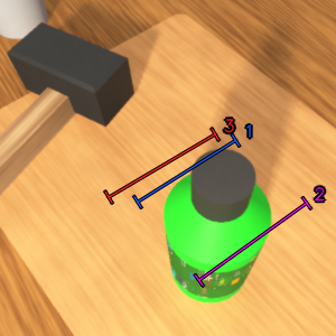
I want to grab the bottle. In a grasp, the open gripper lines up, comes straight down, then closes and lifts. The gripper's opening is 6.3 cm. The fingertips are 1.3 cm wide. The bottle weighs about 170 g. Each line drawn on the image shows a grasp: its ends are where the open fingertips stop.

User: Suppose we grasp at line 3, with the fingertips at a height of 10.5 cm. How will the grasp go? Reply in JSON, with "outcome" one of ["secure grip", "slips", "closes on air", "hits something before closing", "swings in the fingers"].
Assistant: {"outcome": "closes on air"}
